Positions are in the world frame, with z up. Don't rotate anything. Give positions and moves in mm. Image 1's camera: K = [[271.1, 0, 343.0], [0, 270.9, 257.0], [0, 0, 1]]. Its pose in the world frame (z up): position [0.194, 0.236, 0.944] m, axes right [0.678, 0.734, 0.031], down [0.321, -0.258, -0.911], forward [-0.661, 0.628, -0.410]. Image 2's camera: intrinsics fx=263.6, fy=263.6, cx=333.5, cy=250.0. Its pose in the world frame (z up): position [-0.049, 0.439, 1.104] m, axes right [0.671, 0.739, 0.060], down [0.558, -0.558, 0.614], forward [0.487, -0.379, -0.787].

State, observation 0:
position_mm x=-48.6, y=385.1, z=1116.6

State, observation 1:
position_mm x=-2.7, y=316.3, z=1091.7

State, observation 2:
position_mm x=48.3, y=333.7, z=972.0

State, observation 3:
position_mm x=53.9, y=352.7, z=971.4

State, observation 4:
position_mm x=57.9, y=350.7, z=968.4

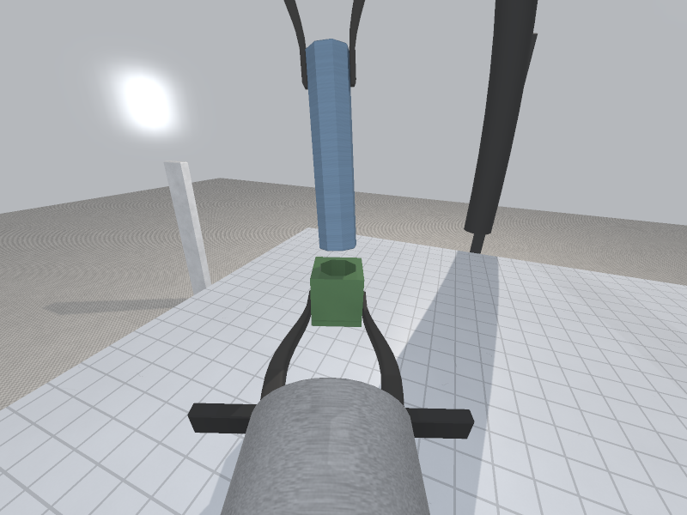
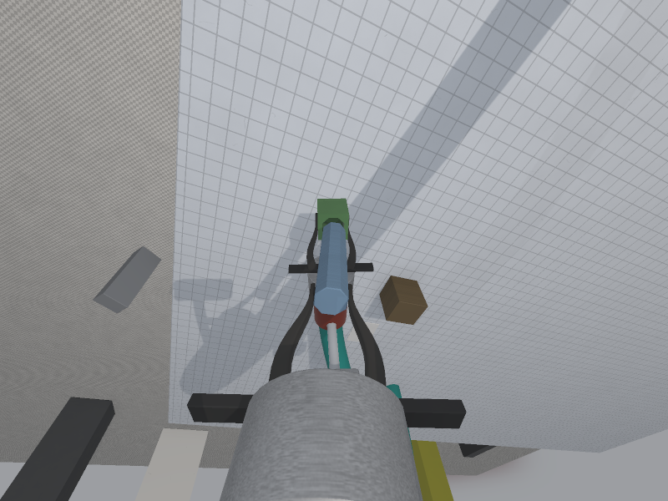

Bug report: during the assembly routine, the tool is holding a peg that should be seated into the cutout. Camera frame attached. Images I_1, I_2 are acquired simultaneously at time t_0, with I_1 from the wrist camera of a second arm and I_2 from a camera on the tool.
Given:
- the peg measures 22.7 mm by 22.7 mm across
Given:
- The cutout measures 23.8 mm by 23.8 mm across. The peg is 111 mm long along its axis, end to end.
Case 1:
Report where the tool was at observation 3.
x=53.9, y=352.7, z=971.4
